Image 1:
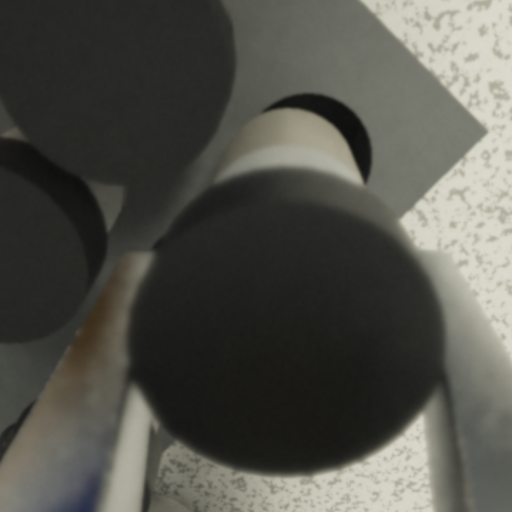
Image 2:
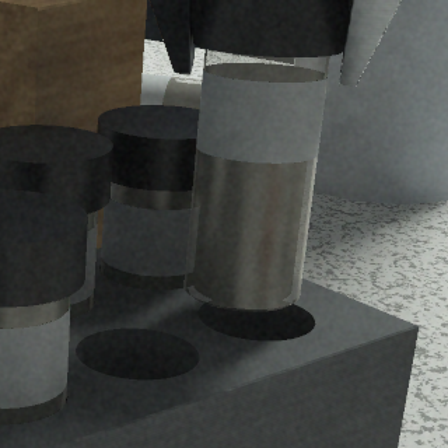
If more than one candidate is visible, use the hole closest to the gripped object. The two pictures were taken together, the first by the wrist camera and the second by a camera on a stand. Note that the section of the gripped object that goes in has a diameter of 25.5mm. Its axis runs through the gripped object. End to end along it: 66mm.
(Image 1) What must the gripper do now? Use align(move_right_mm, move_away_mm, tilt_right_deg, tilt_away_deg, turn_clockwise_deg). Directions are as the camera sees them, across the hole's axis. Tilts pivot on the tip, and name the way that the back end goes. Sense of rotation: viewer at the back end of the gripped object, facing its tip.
align(3.9, -1.2, 0, 4, 0)
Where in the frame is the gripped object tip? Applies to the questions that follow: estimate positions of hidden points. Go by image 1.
[287, 177]
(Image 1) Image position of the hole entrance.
[307, 161]
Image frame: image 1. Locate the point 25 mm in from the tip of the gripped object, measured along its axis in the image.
[287, 218]
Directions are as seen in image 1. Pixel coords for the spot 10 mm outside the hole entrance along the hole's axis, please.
[308, 177]
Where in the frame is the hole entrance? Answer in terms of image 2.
[256, 317]
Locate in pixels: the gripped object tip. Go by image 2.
[240, 294]
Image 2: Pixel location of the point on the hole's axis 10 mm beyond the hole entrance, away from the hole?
[261, 275]
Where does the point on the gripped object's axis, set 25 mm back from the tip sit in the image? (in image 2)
[252, 184]
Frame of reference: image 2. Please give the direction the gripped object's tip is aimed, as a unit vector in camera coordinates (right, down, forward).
[-0.03, 0.92, 0.39]
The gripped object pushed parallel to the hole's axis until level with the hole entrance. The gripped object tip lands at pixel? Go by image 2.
[238, 317]
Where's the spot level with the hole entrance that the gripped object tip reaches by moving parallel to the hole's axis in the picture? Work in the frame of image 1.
[287, 168]
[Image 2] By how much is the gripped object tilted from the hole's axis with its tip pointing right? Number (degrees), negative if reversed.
0
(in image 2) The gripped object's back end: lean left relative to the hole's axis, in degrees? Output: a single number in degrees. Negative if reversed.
0
